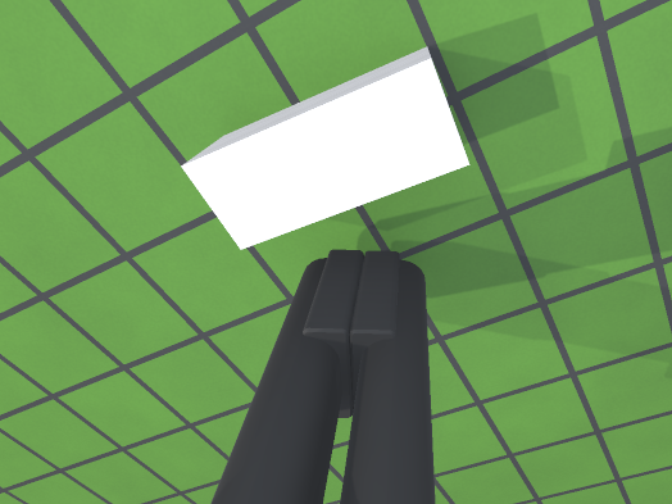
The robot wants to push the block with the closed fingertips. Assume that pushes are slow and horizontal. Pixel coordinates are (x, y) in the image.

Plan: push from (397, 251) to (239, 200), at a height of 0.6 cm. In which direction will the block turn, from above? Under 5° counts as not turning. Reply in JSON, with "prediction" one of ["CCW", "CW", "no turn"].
{"prediction": "CW"}
